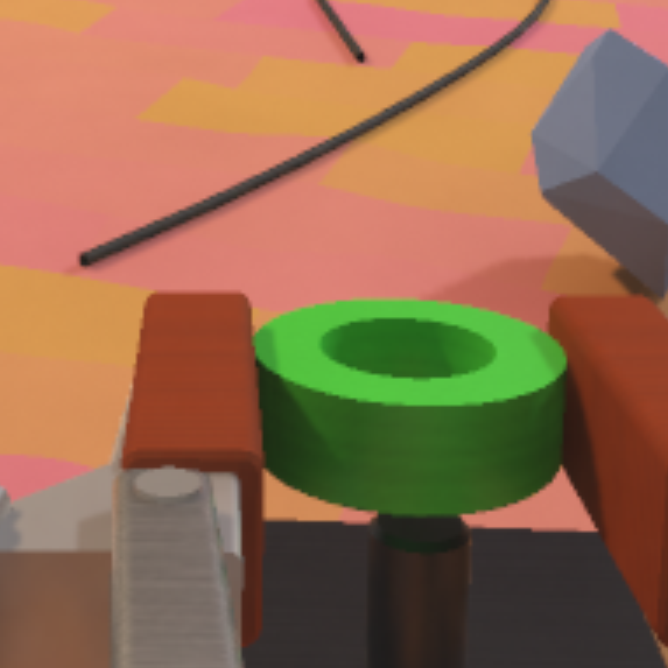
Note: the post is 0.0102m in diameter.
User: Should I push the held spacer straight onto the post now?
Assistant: Yes. It's lined up and straight, so push it straight on.

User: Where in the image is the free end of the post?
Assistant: (420, 521)

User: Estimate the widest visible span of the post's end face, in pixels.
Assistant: 88 px

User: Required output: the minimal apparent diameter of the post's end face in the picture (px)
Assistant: 39 px

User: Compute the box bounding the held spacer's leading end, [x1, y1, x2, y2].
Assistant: [251, 391, 560, 518]

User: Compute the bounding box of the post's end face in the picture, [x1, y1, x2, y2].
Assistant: [376, 502, 464, 542]

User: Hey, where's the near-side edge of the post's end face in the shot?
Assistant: (419, 542)

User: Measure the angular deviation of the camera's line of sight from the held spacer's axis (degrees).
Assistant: 66.7°

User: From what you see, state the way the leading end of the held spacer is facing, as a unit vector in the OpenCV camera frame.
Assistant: [-0.01, 0.99, 0.17]

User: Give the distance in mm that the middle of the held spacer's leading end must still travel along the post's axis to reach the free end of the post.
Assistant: 7.7 mm

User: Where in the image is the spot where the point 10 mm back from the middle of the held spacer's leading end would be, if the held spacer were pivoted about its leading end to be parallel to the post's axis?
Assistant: (407, 350)

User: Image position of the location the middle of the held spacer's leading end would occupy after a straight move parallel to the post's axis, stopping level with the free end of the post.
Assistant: (401, 521)

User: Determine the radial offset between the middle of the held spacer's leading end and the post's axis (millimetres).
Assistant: 1.9 mm

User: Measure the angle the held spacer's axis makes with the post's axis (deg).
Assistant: 0.0°
